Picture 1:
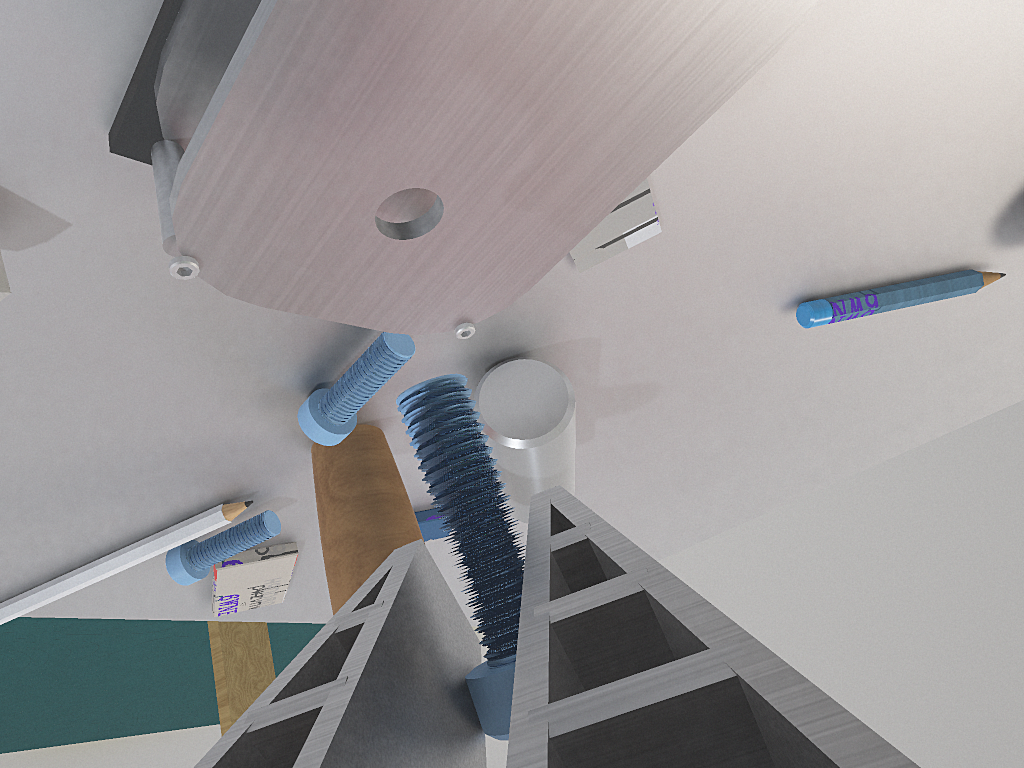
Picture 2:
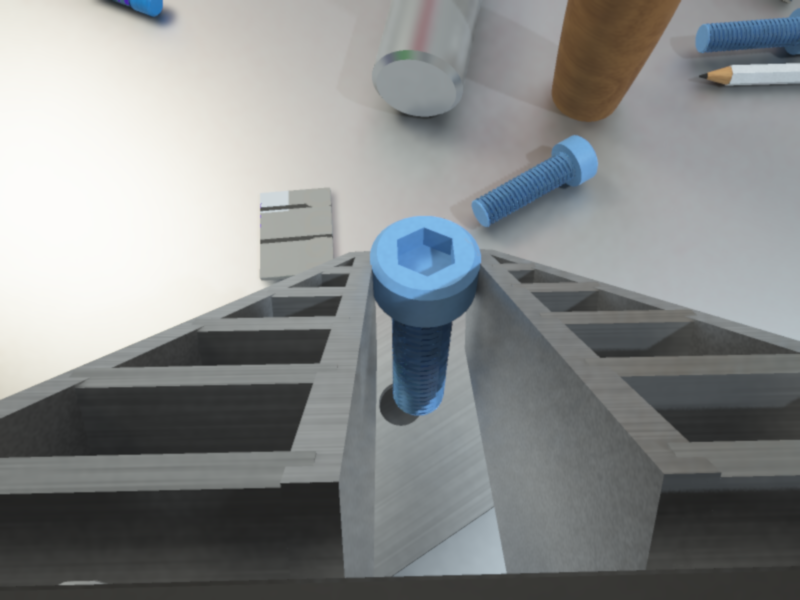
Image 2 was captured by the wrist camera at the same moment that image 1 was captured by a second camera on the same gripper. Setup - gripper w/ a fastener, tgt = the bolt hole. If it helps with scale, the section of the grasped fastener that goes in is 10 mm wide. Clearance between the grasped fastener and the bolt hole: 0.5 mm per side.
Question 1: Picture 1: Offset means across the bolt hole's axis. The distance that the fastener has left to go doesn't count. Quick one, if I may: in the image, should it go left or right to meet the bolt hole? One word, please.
right
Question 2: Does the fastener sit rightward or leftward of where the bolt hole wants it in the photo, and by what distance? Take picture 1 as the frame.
Leftward, 4.9 mm
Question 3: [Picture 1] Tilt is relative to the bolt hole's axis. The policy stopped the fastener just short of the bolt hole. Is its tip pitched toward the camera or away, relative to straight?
Its tip is pitched toward the camera.
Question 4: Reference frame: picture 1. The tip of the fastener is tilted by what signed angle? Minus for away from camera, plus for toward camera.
+15.2°
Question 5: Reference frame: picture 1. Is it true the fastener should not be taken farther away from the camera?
No
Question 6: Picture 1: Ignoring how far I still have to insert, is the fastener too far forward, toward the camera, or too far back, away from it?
It's too far forward.
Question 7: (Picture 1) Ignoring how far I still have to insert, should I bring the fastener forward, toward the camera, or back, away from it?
I should bring it back.
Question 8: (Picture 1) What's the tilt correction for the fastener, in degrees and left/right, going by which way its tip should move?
1.8° right
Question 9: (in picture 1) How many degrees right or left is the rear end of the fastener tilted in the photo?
1.8° right.
